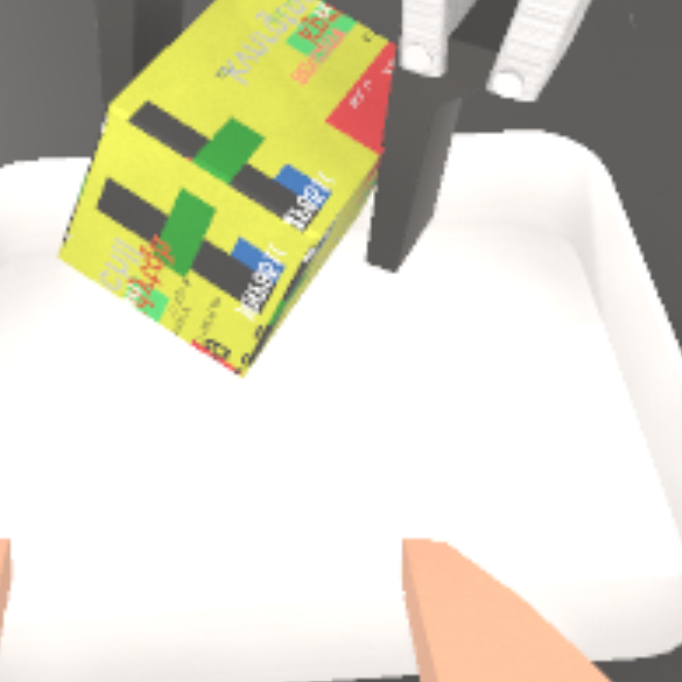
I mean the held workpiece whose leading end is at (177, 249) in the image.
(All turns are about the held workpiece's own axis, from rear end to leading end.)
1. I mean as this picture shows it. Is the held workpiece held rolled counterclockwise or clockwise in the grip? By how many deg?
17° clockwise
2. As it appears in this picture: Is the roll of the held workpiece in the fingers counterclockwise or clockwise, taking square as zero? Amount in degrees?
17° clockwise
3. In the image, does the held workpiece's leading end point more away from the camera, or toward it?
Toward
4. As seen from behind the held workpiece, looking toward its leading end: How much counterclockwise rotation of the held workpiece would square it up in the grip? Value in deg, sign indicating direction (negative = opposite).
-17
